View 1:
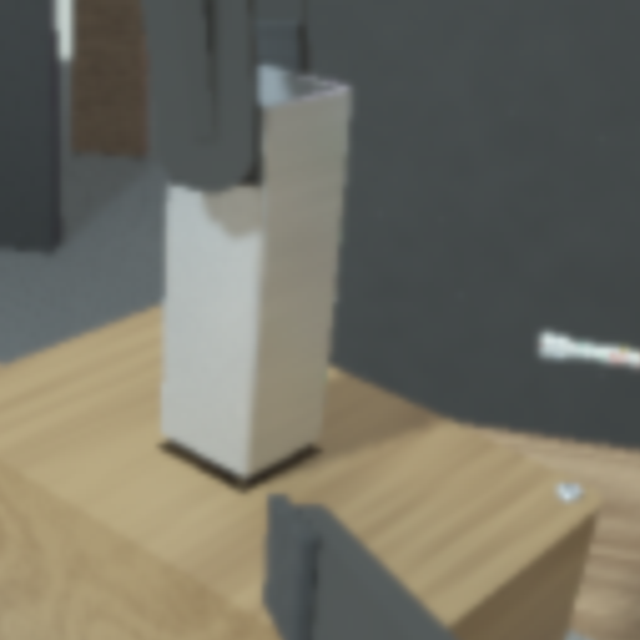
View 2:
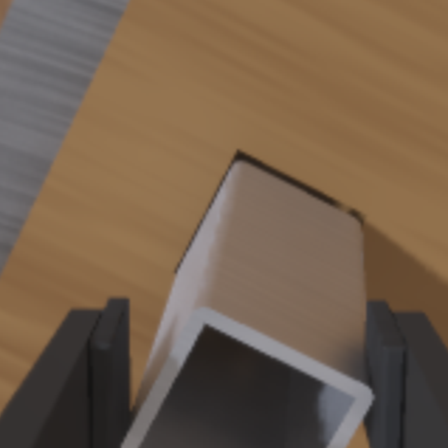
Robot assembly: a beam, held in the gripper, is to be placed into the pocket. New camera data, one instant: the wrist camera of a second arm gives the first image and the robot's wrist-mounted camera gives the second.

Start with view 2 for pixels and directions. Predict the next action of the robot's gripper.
It's lined up and straight, so push it straight in.

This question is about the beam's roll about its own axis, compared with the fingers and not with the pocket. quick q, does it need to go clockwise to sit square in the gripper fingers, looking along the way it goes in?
no
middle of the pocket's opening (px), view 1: (239, 448)
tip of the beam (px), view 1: (241, 433)
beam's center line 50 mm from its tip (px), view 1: (258, 147)
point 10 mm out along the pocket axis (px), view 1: (242, 396)
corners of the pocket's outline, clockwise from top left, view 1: (154, 446), (235, 407), (324, 451), (243, 494)
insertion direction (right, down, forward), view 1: [0.01, 0.84, 0.55]
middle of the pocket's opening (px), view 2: (269, 244)
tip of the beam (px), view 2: (268, 251)
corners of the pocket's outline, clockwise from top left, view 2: (237, 149), (367, 215), (300, 335), (173, 272)
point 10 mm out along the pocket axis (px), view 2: (266, 266)
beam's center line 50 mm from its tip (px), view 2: (248, 390)
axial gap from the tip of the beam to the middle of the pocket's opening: 3.0 mm
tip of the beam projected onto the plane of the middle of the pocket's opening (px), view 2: (269, 245)
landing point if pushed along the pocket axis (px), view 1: (239, 448)

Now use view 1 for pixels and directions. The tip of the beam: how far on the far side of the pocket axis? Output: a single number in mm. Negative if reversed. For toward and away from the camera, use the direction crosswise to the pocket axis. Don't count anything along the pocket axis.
-0.1
